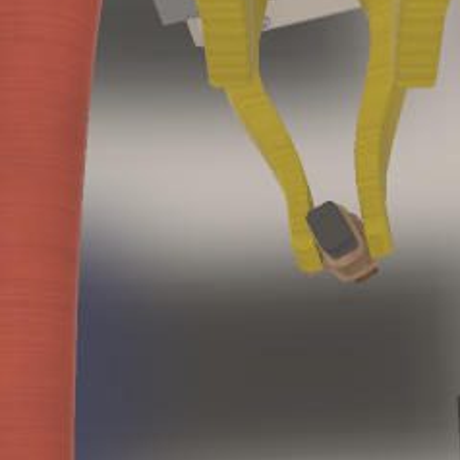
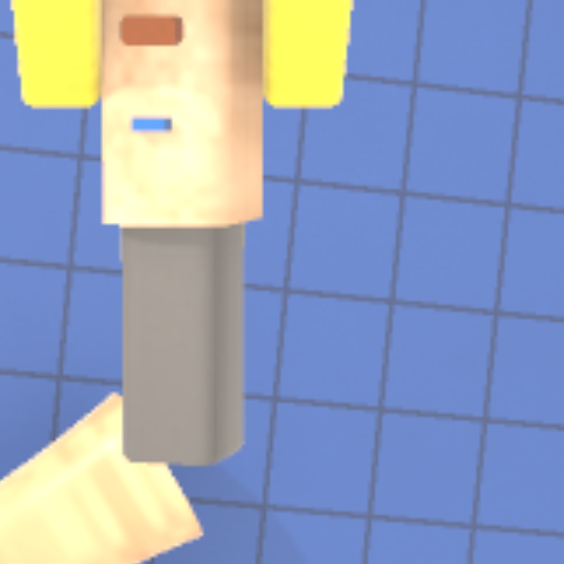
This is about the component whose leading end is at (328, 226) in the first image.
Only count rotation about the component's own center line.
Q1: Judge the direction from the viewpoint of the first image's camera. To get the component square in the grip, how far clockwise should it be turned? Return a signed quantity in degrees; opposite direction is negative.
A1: 17
